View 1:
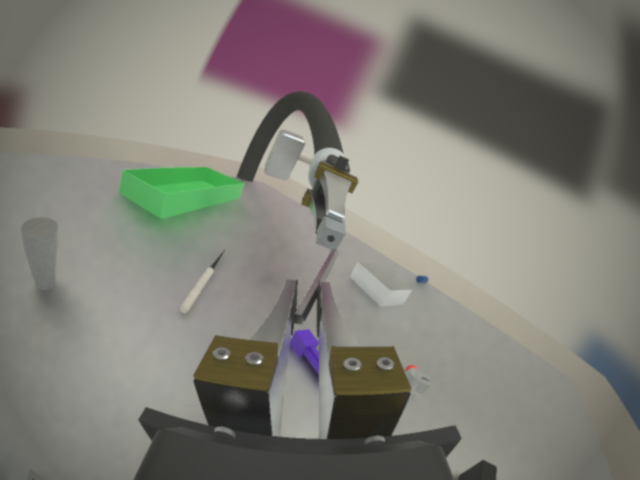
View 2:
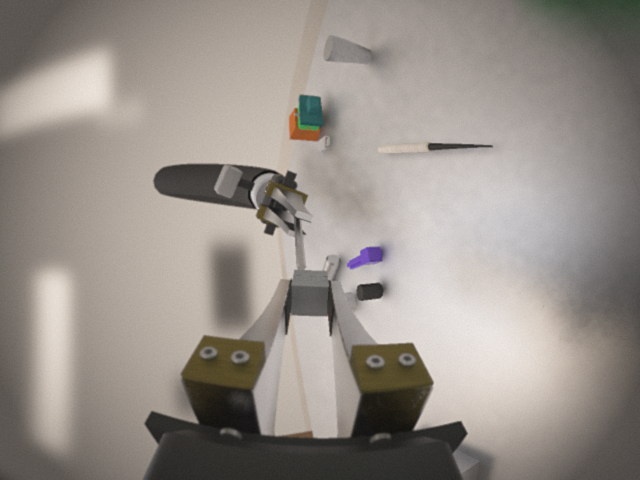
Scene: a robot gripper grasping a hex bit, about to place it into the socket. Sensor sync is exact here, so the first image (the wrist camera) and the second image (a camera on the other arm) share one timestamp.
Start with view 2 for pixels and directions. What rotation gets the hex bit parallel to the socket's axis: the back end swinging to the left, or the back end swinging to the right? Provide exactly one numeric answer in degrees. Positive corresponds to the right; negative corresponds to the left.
7
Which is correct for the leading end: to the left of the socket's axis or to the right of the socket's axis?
Left
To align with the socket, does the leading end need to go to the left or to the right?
Right
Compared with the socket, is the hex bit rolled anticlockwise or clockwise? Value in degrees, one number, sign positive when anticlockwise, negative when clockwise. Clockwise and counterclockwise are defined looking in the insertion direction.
-3
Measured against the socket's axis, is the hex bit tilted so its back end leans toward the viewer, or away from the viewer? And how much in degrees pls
Toward, 17°
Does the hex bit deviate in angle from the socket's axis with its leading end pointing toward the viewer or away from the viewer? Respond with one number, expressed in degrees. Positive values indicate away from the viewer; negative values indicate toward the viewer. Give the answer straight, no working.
17
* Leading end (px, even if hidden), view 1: [334, 252]
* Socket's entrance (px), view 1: [330, 239]
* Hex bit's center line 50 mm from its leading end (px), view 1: [316, 285]
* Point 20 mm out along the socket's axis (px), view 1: [330, 253]
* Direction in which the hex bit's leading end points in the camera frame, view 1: [0.26, -0.35, 0.90]
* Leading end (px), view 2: [301, 267]
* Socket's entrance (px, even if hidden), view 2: [310, 283]
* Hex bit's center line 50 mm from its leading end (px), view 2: [298, 233]
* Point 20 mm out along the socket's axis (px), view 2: [310, 272]
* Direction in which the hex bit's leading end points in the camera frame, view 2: [0.11, 0.53, -0.84]
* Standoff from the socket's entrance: 27.7 mm
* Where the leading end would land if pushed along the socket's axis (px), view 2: [299, 283]
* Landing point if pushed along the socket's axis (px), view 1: [334, 233]
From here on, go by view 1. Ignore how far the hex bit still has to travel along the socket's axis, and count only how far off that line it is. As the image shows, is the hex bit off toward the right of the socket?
Yes
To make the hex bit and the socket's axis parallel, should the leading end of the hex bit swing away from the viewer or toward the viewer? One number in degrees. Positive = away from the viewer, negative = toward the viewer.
-13
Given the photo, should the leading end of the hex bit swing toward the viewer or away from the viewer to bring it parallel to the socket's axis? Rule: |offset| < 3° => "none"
Toward
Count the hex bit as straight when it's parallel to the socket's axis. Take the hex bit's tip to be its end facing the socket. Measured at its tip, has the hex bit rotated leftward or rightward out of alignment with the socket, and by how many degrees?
Rightward, 13°
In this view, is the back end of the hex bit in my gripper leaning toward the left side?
Yes
